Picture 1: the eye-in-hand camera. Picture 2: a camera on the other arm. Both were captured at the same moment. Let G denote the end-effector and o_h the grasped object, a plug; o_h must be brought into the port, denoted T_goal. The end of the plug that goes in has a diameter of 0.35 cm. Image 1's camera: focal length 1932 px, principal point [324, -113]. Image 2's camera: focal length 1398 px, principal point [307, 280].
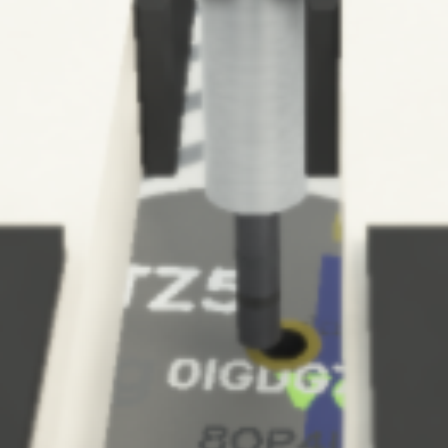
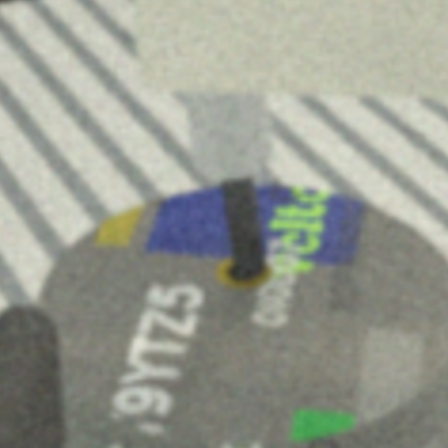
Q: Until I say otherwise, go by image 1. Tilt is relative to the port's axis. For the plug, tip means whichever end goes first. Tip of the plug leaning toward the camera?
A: Yes

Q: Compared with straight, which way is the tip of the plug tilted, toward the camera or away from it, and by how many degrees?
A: Toward the camera, 5.9°

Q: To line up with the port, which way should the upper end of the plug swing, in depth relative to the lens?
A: Toward the lens

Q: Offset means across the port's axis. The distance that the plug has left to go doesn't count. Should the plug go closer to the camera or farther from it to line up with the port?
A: Farther

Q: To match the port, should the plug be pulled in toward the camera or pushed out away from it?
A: Pushed out

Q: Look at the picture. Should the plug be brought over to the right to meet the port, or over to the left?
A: right
